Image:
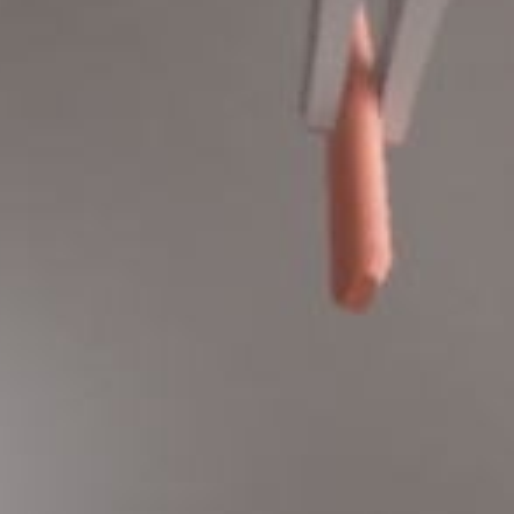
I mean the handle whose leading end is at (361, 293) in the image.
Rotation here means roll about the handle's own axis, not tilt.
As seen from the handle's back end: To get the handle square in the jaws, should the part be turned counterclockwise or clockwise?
Clockwise
